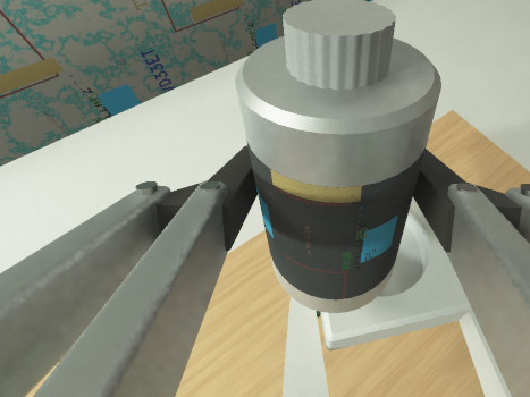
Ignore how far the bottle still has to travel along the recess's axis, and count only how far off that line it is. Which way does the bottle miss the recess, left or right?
left
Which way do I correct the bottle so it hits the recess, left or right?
right
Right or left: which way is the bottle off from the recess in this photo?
It's off to the left.
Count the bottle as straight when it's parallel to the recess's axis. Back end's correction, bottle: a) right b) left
a
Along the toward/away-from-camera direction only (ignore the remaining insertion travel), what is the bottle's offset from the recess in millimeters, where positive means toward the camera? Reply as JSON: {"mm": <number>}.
{"mm": 24.8}
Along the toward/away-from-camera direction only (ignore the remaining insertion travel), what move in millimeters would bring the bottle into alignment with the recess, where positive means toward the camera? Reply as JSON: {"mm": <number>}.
{"mm": -24.8}
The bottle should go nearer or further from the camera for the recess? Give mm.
Further, 24.8 mm.
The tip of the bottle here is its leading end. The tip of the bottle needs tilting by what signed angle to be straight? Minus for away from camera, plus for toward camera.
-6°
